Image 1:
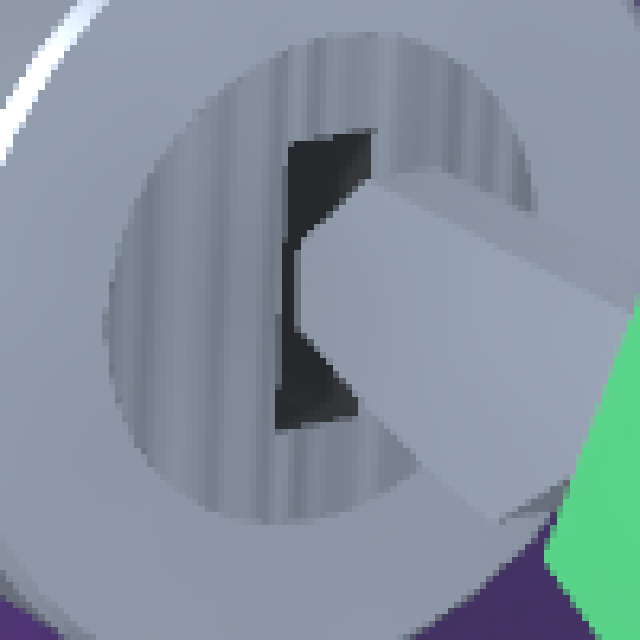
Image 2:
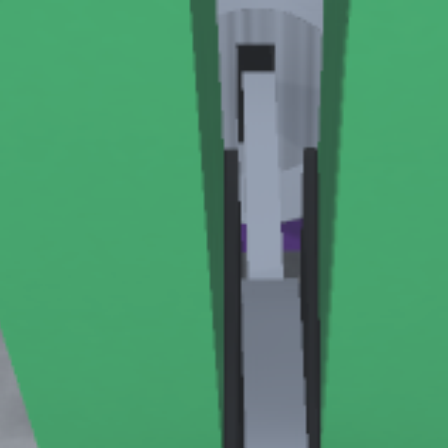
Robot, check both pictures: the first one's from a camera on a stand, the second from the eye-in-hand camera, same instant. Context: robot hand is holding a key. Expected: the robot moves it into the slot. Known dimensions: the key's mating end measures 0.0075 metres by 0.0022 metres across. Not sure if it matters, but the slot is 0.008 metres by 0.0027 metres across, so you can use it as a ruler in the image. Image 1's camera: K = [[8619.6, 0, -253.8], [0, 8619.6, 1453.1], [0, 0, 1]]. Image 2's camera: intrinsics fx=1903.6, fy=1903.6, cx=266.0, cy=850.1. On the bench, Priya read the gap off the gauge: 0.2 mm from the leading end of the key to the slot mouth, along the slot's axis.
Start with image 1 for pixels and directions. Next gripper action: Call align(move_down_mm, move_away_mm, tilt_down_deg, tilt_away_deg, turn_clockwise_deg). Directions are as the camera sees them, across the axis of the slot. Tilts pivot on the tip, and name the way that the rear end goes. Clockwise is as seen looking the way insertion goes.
align(0.2, -0.1, 1, 0, 0)
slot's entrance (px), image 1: [323, 281]
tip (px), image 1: [332, 278]
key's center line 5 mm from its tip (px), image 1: [437, 333]
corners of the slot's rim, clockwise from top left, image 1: [286, 143], [373, 128], [359, 416], [273, 432]
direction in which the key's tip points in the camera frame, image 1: [-0.49, -0.39, 0.78]
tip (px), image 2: [258, 94]
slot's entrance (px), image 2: [255, 94]
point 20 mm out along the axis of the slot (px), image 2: [261, 277]
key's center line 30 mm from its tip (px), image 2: [268, 378]
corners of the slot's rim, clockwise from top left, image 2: [235, 44], [274, 43], [274, 142], [237, 143]
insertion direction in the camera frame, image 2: [-0.02, -0.83, 0.56]
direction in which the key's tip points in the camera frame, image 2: [-0.02, -0.82, 0.57]
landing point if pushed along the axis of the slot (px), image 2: [258, 93]
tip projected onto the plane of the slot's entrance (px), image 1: [329, 276]
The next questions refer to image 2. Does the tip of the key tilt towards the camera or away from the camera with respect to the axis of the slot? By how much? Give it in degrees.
away, 1°
